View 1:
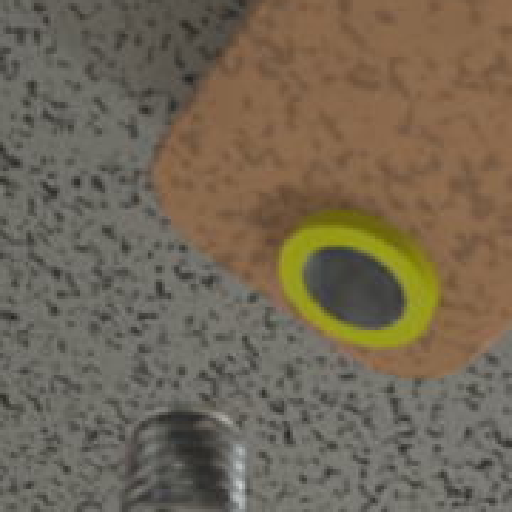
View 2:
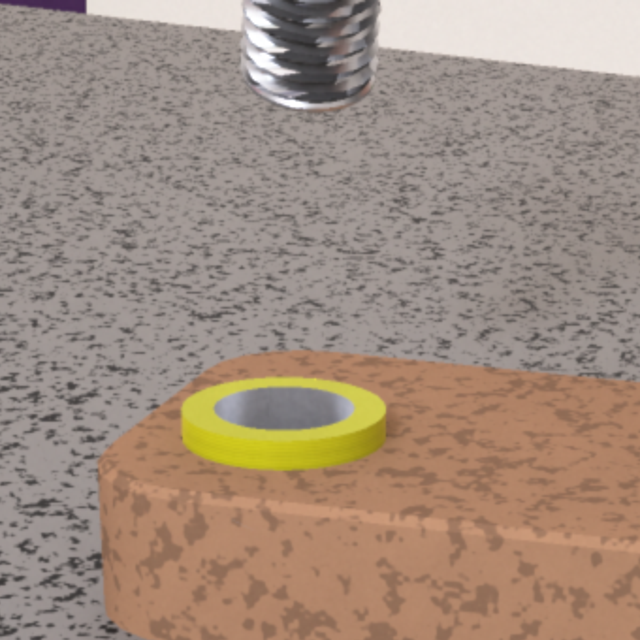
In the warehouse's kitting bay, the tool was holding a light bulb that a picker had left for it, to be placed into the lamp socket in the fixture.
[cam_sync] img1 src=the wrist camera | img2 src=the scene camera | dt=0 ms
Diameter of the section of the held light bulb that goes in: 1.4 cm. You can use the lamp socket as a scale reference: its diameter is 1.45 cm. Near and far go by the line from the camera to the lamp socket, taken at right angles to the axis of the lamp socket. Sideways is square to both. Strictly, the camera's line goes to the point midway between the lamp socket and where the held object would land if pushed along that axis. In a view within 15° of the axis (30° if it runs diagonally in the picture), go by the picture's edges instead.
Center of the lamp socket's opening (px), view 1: (353, 288)
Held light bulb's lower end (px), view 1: (185, 436)
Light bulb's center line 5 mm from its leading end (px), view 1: (183, 473)
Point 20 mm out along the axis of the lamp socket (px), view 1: (293, 401)
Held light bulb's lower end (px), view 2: (308, 77)
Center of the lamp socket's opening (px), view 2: (284, 407)
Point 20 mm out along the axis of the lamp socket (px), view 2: (281, 218)
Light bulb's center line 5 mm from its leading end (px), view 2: (310, 35)
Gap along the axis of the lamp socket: 3.26 cm
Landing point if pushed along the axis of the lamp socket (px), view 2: (311, 382)
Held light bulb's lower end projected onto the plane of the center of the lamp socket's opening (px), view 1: (295, 247)
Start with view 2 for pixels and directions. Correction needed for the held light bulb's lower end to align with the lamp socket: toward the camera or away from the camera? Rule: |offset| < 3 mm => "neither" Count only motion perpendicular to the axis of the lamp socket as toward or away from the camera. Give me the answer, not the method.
Toward
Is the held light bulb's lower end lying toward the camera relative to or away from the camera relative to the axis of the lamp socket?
Away
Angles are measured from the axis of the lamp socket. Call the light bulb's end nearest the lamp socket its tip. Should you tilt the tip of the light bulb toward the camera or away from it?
toward
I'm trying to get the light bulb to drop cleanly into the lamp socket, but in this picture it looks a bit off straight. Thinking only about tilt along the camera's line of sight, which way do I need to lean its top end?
Away from the camera
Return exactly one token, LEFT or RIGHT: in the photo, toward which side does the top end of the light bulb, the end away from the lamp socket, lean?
RIGHT
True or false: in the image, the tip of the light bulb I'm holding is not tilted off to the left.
False
